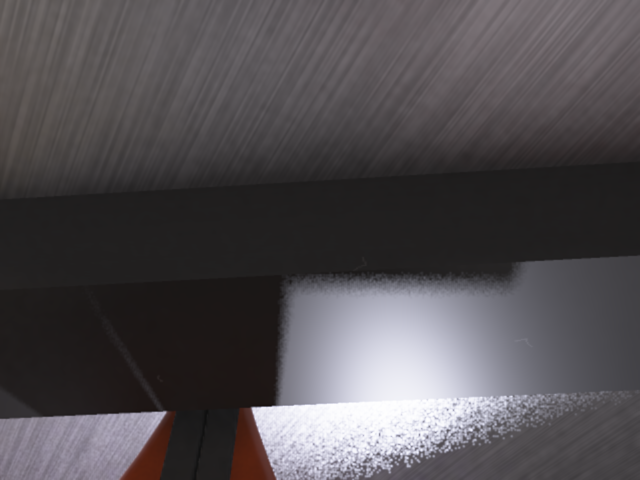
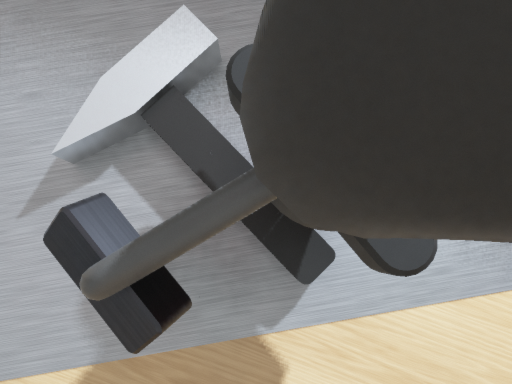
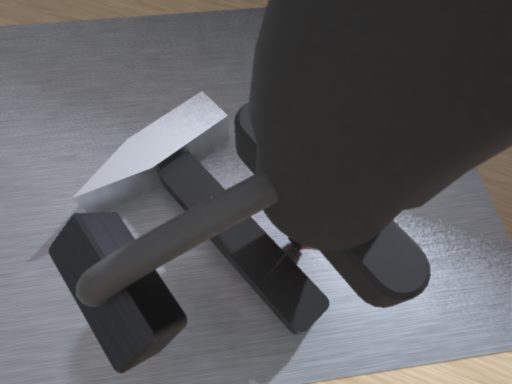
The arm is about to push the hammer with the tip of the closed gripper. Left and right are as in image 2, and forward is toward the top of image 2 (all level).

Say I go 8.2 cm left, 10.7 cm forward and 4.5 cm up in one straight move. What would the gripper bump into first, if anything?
Nothing
